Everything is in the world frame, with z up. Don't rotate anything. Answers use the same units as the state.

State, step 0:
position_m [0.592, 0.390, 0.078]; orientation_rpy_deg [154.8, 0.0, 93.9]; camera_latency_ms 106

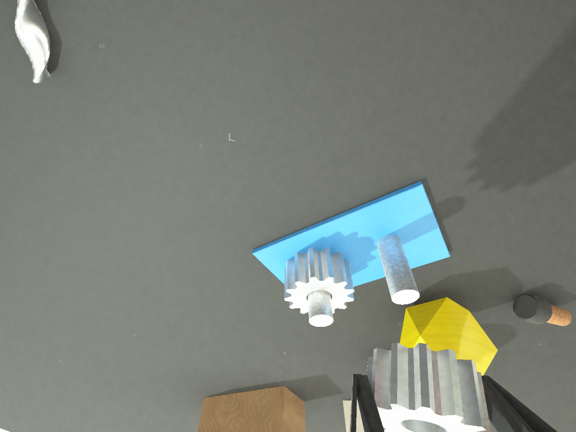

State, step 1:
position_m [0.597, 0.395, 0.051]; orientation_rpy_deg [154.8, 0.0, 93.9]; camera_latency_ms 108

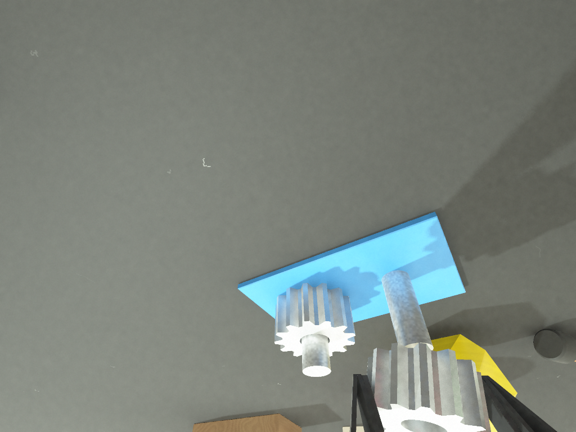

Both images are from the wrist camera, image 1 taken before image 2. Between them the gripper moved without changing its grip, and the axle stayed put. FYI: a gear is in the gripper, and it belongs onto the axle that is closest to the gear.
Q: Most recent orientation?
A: [154.8, 0.0, 93.9]
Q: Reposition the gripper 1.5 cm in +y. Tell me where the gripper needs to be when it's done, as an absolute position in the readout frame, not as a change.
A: [0.597, 0.410, 0.051]
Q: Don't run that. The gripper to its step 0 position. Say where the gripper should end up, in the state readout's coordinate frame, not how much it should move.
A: [0.592, 0.390, 0.078]
